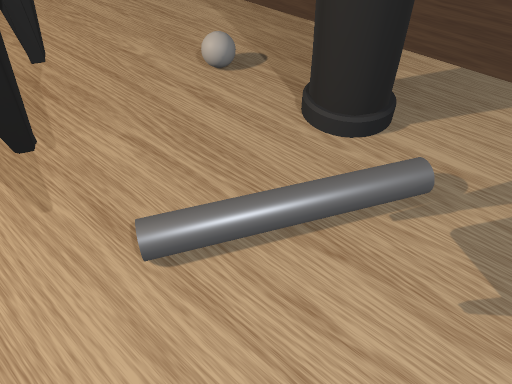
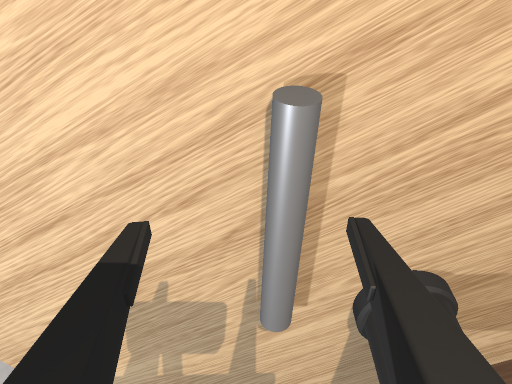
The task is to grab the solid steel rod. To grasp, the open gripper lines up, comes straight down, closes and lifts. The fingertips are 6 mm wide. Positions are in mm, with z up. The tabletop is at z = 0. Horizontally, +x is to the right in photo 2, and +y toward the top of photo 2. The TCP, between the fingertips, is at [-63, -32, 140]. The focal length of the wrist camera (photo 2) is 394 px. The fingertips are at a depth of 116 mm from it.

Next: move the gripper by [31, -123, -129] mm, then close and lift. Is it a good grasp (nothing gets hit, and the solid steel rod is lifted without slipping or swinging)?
Yes

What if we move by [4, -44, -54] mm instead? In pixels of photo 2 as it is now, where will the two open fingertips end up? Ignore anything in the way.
[195, 218] and [318, 215]

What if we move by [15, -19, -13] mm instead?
[209, 241] and [374, 238]

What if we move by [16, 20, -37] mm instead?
[208, 108] and [379, 106]

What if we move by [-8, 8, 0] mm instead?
[117, 205] and [323, 202]
